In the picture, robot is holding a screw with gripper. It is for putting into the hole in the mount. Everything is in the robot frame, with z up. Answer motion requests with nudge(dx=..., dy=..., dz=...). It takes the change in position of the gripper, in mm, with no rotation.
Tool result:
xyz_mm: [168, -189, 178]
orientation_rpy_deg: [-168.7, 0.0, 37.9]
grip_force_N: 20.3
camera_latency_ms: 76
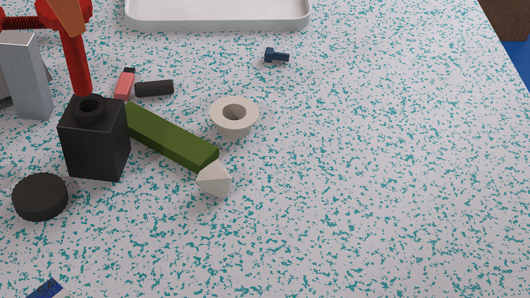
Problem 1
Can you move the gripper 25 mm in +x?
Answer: nudge(dx=25, dy=0, dz=0)
